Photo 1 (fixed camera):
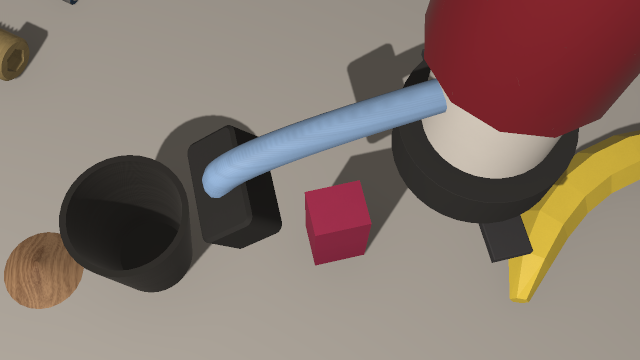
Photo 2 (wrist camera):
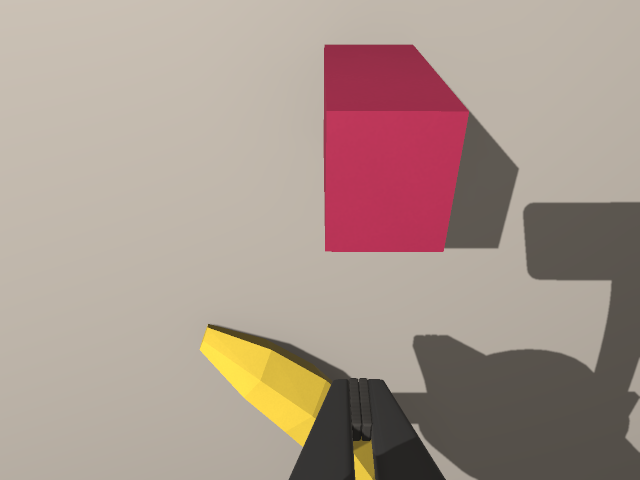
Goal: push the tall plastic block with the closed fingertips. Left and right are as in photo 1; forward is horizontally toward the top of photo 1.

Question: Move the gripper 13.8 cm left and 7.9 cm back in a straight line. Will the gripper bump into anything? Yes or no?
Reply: Yes
